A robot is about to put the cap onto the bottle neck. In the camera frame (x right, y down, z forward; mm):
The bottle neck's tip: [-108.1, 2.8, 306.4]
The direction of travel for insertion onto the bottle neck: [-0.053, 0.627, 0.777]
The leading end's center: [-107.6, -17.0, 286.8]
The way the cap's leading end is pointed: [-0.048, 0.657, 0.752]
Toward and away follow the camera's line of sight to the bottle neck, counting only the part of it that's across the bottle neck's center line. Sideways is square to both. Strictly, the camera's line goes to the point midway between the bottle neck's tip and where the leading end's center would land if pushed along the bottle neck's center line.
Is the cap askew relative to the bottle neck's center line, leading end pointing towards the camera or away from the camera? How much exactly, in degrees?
Towards, 2°
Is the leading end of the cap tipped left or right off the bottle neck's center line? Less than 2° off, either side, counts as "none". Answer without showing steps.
none
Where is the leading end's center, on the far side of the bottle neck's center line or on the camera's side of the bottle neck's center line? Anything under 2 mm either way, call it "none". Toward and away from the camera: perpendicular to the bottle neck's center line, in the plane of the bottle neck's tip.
Far side
